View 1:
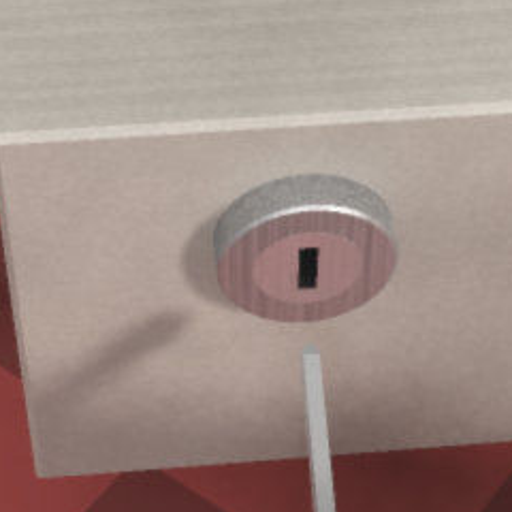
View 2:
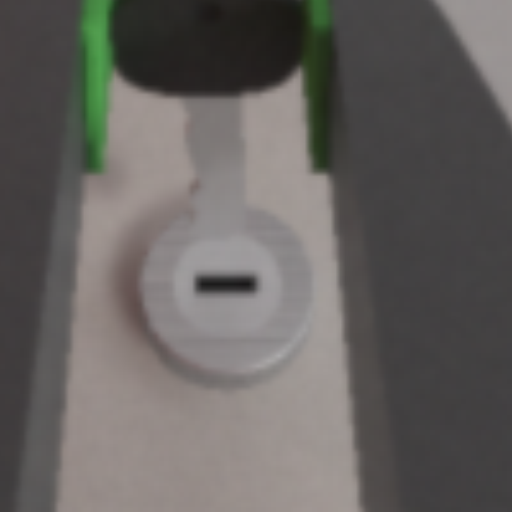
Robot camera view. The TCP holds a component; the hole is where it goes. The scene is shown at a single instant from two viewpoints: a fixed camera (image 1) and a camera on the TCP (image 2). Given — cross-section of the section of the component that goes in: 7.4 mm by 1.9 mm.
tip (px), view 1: [308, 351]
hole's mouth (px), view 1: [307, 268]
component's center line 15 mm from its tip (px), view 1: [318, 460]
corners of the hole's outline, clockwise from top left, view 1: [298, 248], [318, 246], [316, 288], [297, 289]
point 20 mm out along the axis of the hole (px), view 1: [327, 403]
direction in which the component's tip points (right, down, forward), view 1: [-0.08, -0.76, 0.65]
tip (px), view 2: [216, 233]
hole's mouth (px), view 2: [227, 284]
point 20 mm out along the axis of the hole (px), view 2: [228, 209]
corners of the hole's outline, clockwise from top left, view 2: [195, 274], [258, 274], [259, 293], [195, 293]
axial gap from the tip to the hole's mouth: 11 mm
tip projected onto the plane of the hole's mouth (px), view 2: [216, 274]
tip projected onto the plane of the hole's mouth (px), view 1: [297, 276]
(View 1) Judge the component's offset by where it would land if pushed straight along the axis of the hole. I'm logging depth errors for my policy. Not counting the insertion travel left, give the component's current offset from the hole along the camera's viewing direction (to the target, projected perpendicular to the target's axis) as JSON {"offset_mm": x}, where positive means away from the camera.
{"offset_mm": 1}
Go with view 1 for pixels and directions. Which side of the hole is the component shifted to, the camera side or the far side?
The far side, 1 mm.
